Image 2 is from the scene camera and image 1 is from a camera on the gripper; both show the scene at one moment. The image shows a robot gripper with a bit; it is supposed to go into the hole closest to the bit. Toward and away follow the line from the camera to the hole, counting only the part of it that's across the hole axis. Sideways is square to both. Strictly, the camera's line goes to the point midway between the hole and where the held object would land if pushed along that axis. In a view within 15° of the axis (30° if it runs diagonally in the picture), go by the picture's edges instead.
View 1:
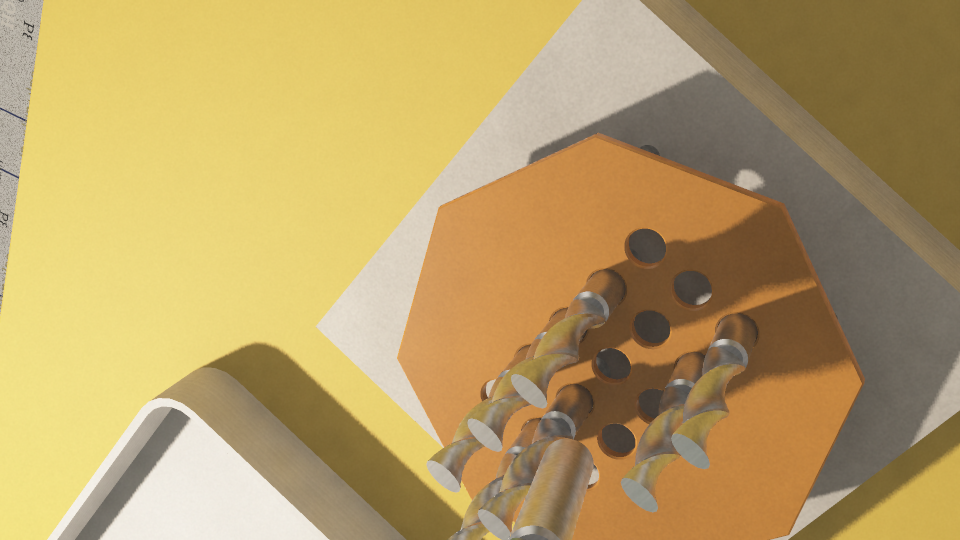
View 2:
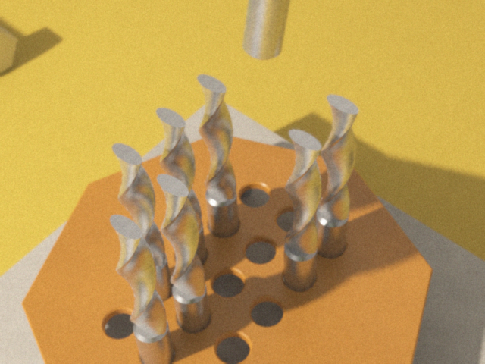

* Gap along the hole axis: 61.5 mm
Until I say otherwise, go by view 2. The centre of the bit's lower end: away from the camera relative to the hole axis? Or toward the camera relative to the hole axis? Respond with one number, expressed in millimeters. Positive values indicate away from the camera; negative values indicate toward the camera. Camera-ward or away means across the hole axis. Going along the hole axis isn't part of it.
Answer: 3.7
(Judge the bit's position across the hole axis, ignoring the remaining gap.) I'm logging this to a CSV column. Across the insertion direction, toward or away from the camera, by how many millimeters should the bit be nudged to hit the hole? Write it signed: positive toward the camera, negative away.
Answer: 3.7
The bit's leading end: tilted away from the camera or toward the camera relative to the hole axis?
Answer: Toward
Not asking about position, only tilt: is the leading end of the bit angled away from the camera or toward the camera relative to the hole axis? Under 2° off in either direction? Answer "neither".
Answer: Toward
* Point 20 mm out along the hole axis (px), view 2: (259, 200)
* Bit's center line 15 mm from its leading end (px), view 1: (553, 504)
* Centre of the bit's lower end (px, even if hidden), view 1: (568, 460)
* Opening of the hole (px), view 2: (260, 249)
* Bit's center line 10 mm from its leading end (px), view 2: (268, 4)
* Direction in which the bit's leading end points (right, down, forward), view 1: [0.22, -0.23, 0.95]
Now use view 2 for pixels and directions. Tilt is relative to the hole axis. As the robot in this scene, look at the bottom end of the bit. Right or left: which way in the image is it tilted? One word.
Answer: left
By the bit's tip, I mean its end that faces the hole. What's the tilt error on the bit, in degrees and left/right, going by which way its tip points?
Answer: 8° left
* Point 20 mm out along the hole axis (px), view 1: (626, 369)
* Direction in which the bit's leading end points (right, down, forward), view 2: [-0.11, 0.69, 0.72]
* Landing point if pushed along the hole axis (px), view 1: (656, 312)
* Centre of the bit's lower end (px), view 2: (261, 50)
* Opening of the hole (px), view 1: (650, 329)
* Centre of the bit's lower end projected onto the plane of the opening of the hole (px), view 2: (265, 236)
